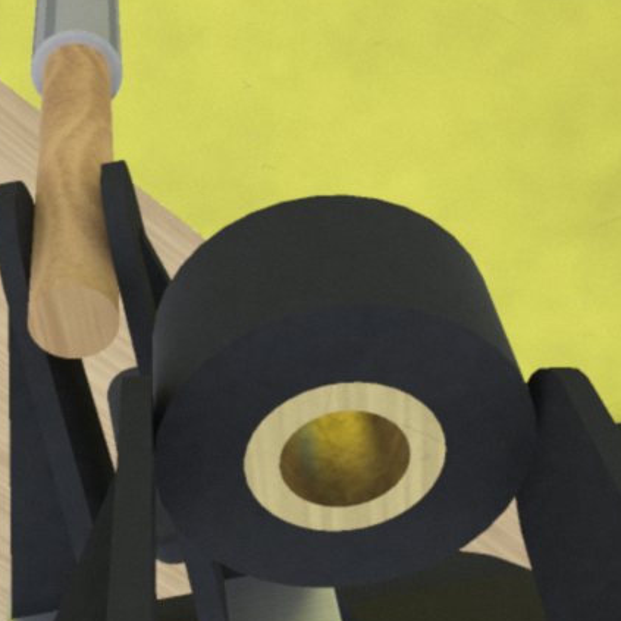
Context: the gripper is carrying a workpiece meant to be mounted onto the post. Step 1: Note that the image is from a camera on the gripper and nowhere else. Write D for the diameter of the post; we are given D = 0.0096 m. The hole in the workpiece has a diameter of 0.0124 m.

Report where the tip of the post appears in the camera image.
[73, 323]

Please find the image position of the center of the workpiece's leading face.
[321, 337]

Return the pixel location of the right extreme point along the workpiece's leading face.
[488, 321]

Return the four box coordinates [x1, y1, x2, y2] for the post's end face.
[27, 286, 119, 358]

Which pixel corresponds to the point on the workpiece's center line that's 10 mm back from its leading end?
[332, 397]

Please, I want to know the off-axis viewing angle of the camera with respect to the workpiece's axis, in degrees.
37.8

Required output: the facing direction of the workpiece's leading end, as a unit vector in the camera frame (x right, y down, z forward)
[-0.04, -0.61, 0.79]

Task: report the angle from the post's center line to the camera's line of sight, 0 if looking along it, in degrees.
38.0

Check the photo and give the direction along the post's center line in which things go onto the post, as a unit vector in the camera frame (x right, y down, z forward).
[-0.08, -0.64, 0.77]

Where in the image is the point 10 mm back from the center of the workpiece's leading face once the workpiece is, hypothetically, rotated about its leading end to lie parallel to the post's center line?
[336, 400]

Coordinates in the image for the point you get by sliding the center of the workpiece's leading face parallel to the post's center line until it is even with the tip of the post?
[318, 328]

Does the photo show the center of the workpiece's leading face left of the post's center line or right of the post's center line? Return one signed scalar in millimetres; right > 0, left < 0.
25.8

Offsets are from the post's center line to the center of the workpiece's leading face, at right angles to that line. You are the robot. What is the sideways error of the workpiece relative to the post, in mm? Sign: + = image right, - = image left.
+25.8 mm

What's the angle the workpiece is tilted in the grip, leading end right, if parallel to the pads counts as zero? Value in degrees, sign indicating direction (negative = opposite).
0.0

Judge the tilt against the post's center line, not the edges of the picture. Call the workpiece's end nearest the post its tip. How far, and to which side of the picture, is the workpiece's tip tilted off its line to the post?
2.1° to the right

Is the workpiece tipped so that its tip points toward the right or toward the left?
Its tip points toward the right.

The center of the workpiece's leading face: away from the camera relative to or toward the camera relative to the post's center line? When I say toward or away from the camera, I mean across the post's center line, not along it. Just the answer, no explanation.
away

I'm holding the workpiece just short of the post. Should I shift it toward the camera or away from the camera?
I should shift it toward the camera.

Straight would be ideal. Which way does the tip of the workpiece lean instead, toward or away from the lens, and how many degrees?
Away from the lens, 2.0°

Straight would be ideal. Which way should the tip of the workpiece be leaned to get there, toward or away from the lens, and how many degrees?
Toward the lens, 2.0°
